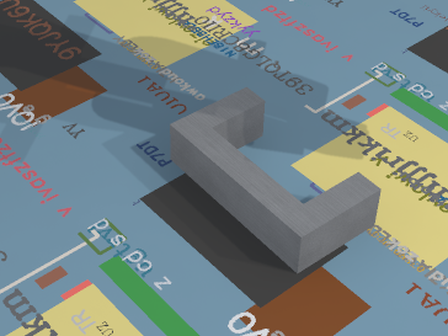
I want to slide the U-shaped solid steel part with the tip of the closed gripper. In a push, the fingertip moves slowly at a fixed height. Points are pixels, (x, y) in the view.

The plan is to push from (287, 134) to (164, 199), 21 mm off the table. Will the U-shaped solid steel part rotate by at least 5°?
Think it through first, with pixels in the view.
In the view, it goes mostly left.
The center of mass is at (259, 179). Projected to the push's height, it's at (259, 170).
The push's line passes above the center of mass.
Pushing left, above the center of mass, turns it counterclockwise.
Answer: Yes.
